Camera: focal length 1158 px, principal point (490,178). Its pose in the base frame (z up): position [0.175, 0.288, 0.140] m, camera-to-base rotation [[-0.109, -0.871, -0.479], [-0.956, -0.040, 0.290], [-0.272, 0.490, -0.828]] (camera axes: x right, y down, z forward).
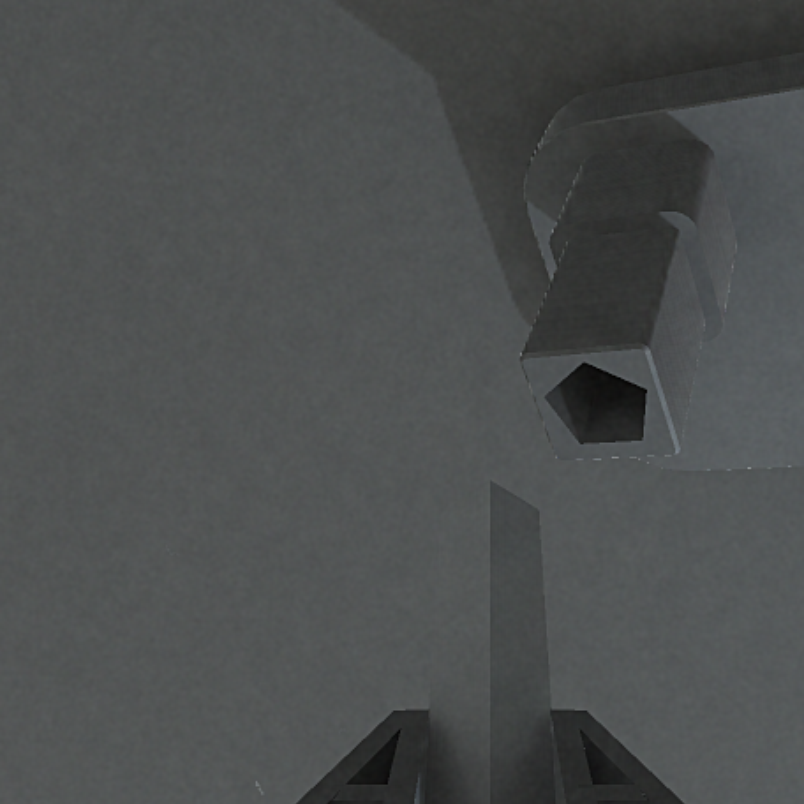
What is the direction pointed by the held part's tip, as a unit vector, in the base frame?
[-0.14, 0.29, -0.95]
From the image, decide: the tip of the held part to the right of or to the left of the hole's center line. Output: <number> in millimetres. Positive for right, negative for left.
-7.0
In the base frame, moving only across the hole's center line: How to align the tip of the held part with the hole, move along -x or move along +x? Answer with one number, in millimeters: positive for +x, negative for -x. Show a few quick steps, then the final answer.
Move right ≈ 7.0 mm, along [-0.32, -0.95, 0.00]
Move to the far side ≈ -19.9 mm, along [-0.95, 0.32, 0.00]
x: 7.0 × -0.32 + -19.9 × -0.95 = 16.7 mm
So: +16.7
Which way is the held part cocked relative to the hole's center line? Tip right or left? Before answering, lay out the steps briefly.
Tip at (490,522)
30 mm back along its center line: (490,742)
If it were straight, that would be at (398,769)
The difference has a component of 78.0 px right
At about 11.46 px/mm, that's 78.0 / 11.46 = 6.8 mm
Its tail end leans asin(6.8 / 30) = 13° that way, so its tip points left
So: Left
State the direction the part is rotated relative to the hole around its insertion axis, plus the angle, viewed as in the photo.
clockwise, 17°
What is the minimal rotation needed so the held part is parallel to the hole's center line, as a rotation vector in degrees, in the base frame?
[-17, -8, 0]
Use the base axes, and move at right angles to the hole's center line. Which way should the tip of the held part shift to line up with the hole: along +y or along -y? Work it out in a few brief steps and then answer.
Move right ≈ 7.0 mm, along [-0.32, -0.95, 0.00]
Move to the far side ≈ -19.9 mm, along [-0.95, 0.32, 0.00]
y: 7.0 × -0.95 + -19.9 × 0.32 = -13.0 mm
So: -y
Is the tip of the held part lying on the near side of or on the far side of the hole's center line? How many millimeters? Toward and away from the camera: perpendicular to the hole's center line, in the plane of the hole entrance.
19.9 mm to the far side
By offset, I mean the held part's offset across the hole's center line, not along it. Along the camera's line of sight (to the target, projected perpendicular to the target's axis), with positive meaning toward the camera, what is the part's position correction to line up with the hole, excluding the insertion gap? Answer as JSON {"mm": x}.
{"mm": 19.9}
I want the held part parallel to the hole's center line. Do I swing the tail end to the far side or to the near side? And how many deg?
13° to the far side
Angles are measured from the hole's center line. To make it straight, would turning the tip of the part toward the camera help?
Yes
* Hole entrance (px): (599,407)
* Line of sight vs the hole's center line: 42°
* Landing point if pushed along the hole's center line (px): (494,510)
